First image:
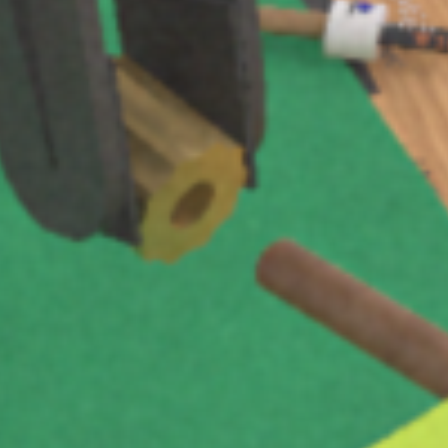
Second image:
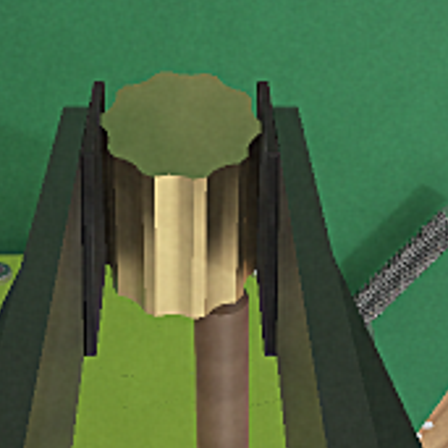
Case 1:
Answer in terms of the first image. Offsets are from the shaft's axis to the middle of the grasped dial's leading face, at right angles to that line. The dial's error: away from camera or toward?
Toward the camera.

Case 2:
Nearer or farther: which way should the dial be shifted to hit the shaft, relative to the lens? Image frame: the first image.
Farther

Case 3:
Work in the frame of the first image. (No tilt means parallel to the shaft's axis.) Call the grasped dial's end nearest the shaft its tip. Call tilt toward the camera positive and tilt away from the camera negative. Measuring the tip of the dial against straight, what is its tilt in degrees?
-5.8°

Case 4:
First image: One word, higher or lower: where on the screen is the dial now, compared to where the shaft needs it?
higher

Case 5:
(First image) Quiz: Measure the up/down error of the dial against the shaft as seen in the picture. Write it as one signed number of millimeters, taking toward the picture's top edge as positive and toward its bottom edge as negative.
+0.7 mm

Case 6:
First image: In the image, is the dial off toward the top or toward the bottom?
Top

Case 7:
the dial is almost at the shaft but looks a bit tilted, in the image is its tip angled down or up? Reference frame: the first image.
its tip is angled down.

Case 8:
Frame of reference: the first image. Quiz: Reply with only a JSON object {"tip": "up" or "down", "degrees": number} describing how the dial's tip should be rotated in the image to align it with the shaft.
{"tip": "up", "degrees": 7.7}
